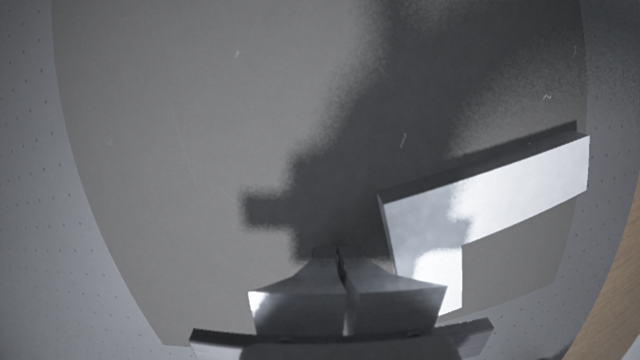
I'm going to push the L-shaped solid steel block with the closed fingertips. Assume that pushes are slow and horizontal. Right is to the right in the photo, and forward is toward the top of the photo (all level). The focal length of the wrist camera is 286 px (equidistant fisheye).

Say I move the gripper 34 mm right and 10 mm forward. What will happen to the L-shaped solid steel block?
It slides along with almost no turn.
